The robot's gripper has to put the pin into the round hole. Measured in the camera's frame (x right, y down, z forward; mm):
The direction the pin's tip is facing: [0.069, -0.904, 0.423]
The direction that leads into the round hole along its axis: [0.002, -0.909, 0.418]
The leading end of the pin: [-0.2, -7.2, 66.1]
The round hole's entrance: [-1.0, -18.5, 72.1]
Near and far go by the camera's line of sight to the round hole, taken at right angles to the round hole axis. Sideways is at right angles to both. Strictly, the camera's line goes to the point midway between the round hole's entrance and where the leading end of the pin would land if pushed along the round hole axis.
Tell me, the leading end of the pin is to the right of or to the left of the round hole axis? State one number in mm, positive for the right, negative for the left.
+0.8
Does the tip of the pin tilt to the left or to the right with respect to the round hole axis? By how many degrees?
Right, 3.8°
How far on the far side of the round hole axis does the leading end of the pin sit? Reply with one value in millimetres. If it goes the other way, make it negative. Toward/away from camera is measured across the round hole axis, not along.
-0.7
